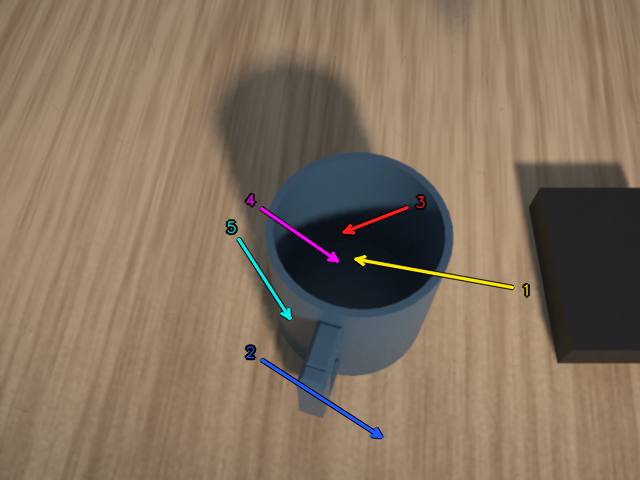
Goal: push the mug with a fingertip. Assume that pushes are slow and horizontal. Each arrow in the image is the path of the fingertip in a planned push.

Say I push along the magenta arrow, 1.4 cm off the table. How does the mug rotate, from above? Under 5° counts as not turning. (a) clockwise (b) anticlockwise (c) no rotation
a
